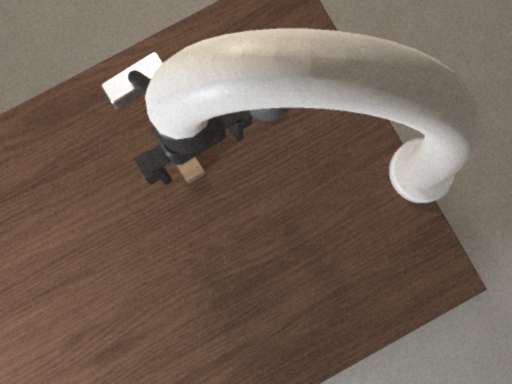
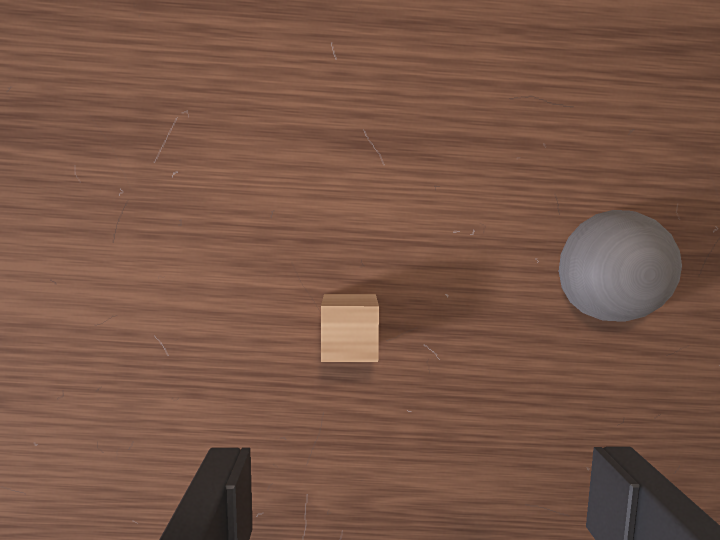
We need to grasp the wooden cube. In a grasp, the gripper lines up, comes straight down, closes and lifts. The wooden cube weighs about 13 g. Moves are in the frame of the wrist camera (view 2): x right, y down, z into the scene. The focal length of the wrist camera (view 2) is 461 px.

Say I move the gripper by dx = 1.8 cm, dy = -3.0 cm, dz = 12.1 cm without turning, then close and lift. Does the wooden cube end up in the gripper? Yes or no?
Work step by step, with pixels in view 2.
Open fingertips: (340, 321) and (509, 322)
Their height above the table: 0.8 cm
Way in: a finger hits the wooden cube at (335, 355).
Answer: No

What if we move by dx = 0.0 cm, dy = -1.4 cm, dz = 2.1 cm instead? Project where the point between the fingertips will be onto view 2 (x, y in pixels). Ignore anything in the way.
(412, 409)

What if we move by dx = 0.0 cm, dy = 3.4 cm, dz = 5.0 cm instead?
(404, 514)

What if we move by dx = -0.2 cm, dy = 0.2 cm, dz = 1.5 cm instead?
(406, 468)

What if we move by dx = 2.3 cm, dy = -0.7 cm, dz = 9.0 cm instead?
(445, 380)

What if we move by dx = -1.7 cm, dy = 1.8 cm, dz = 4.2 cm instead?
(358, 482)

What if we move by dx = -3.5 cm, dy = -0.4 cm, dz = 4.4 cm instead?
(308, 418)
